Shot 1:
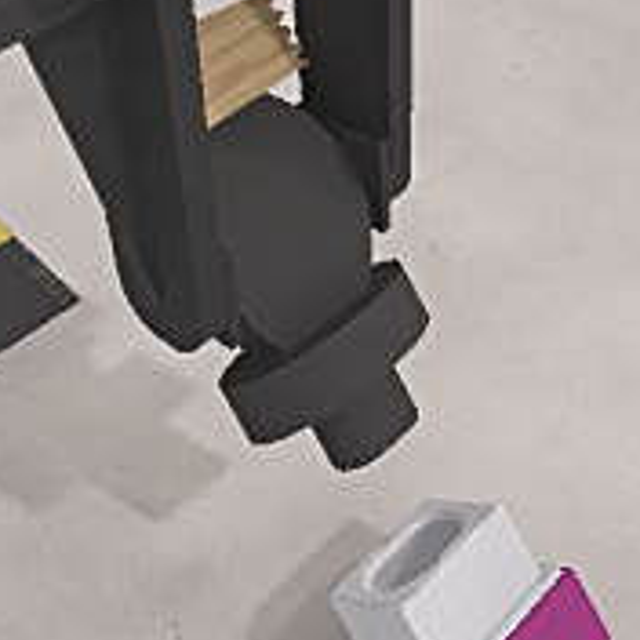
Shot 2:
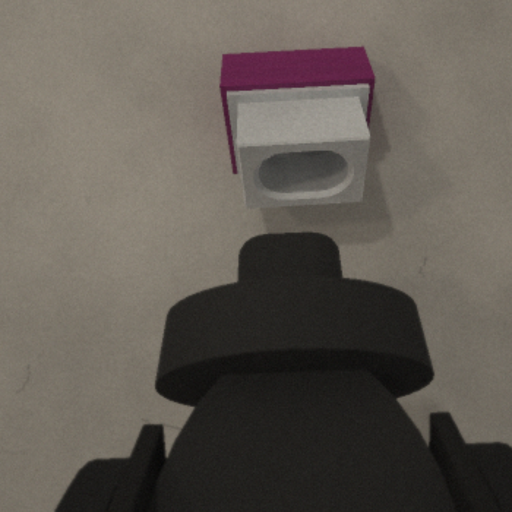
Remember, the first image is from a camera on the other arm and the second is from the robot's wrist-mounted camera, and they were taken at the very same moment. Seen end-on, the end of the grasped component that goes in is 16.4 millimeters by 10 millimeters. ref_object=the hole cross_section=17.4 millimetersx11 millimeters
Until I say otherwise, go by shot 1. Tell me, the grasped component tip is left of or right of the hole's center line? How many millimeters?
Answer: 3.2 mm right
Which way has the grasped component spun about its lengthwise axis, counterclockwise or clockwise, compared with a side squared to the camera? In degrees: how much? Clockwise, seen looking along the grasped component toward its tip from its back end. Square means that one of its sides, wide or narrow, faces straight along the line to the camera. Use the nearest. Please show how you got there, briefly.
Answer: Across its tip, its midline runs from [343, 471] to [409, 412]
Square to the camera, that would run from [332, 465] to [421, 416]
So it's rolled about 32° counterclockwise
Final answer: 32 degrees counterclockwise
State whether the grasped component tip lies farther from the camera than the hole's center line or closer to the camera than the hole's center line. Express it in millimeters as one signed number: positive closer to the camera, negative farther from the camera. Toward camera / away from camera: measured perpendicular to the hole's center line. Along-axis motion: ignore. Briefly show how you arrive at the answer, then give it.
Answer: Shot 1: tip at [377, 441], hole at [414, 549]
Shot 2: tip at [288, 250], hole at [303, 176]
Let g be the gap along the axis, d the offset away from shot 1's camera, and s the offset to the right in shot 1
s ≈ 3.2 mm
In shot 1 it looks 15.9 mm out along the axis: 0.9 g + 0.44 d = 15.9
In shot 2 it looks -3.9 mm across the axis (right is positive): -0.58 d - 0.81 s = -3.9
Solving: g = 16.6 mm, d = 2.3 mm
Final answer: -2.3
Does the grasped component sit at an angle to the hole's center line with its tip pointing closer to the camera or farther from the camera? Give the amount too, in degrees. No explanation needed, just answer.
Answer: 1 degree closer
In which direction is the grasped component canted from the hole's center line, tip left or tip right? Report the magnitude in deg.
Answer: 1 degree left
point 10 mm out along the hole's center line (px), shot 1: [382, 494]
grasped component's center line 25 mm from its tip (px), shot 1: [299, 298]
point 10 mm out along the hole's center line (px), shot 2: [308, 217]
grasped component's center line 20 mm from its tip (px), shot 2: [294, 376]
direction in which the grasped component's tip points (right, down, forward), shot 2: [-0.03, -0.69, 0.73]
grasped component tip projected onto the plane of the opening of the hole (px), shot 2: [283, 178]
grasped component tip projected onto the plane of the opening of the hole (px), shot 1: [429, 533]
